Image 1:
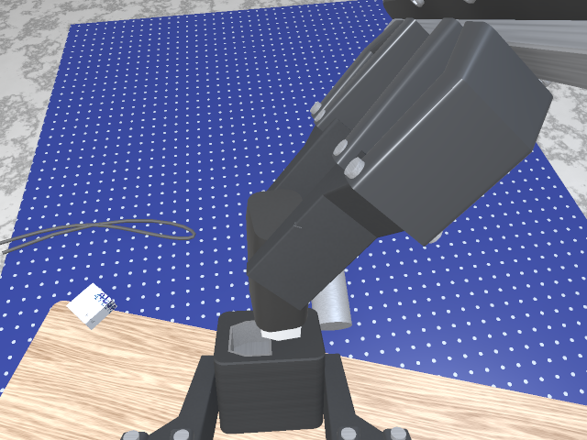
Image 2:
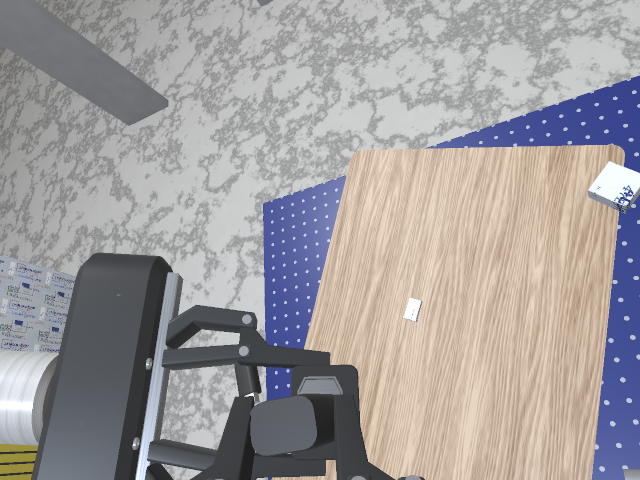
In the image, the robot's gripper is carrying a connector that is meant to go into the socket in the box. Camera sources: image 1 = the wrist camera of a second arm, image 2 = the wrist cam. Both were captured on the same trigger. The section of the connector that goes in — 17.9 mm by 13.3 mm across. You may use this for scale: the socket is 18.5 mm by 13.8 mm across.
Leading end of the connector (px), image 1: (277, 320)
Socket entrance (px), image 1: (250, 337)
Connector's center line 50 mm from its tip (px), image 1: (278, 213)
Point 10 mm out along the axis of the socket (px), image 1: (249, 315)
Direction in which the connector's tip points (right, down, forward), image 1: [-0.03, 0.77, 0.64]
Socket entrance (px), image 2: (320, 394)
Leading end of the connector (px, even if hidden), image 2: (321, 418)
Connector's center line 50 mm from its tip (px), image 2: (282, 425)
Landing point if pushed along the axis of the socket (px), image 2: (321, 418)
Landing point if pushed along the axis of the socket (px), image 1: (277, 335)
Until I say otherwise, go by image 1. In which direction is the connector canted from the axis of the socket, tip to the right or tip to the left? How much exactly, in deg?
Left, 1°
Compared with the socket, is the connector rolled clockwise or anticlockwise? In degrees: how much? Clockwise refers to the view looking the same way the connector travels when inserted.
Anticlockwise, 9°
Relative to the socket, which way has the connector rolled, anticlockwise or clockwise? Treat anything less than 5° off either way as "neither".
Anticlockwise
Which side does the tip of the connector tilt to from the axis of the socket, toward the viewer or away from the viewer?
Away
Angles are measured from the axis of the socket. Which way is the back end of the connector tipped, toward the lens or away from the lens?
Toward the lens
